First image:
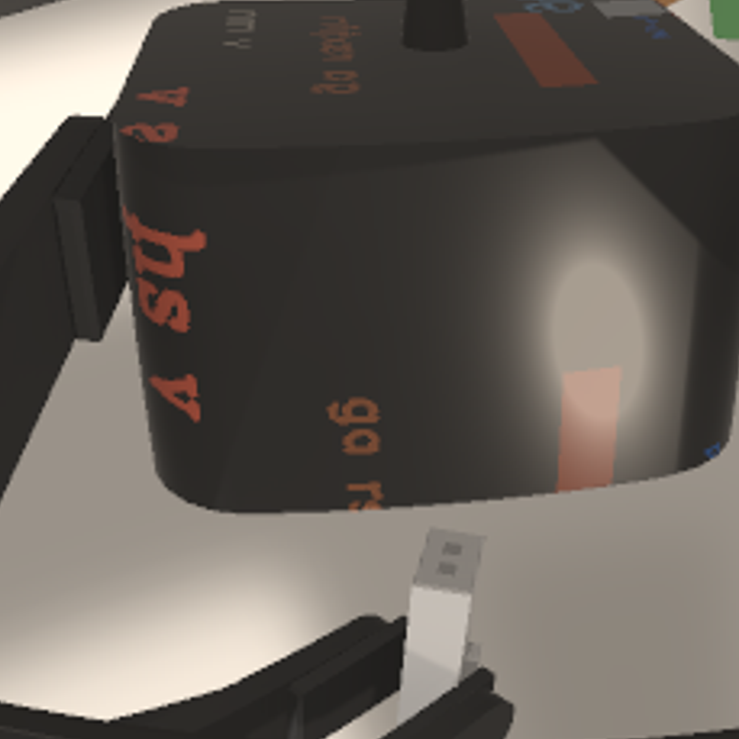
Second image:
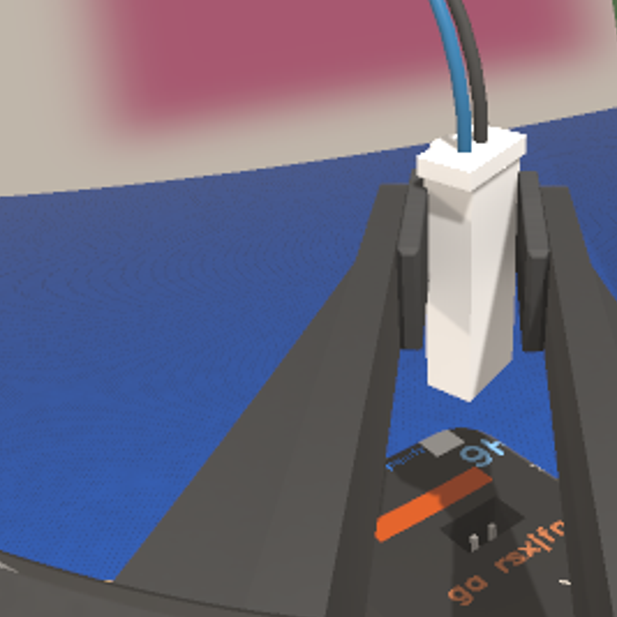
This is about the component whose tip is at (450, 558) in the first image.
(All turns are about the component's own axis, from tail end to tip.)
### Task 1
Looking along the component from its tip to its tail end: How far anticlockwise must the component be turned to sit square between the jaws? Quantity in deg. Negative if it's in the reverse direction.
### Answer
-31.9
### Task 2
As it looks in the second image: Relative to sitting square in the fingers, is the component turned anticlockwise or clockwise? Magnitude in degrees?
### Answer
clockwise, 31.9°
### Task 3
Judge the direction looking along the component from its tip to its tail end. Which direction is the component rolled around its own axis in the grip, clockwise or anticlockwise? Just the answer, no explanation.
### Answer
anticlockwise
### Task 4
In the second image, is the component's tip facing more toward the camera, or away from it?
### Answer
away
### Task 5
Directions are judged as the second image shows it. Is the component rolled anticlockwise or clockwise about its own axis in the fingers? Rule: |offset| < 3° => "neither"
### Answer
clockwise
